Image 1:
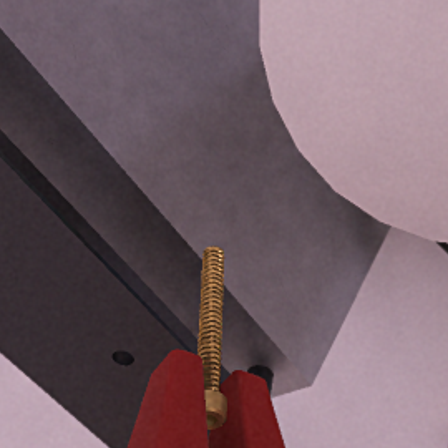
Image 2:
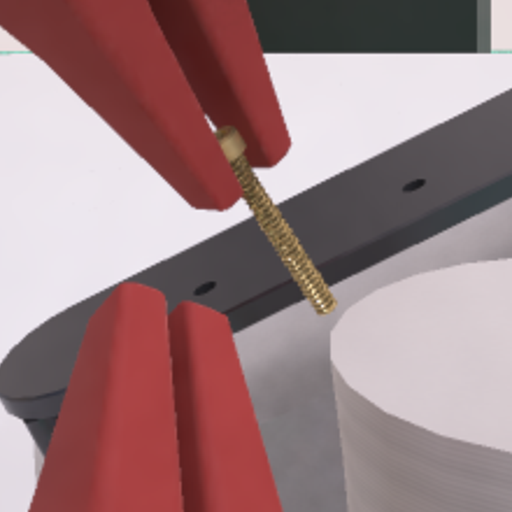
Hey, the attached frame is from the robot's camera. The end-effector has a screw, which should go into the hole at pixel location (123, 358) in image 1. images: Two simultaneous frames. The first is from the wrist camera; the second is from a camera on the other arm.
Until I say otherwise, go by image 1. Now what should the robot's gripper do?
Swing the screw's tail end 7° to the left and 2° toward the viewer, pivoting on its tip. Move the screw 9.0 mm to the left and 28.3 mm away from the viewer. Then guide it straight in.
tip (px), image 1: (213, 252)
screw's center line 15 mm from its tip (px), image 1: (210, 340)
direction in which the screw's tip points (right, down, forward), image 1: [0.04, -0.77, 0.63]
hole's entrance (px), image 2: (205, 288)
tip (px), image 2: (327, 308)
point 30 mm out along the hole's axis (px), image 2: (112, 104)
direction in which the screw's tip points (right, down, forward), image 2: [0.53, 0.77, 0.36]
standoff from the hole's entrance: 1.2 mm
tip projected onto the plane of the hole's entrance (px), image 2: (331, 316)
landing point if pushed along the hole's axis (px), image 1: (215, 246)
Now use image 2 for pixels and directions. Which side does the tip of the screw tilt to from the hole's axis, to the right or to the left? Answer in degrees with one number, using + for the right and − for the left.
7
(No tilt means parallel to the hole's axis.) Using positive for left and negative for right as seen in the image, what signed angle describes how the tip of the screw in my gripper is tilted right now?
-7°
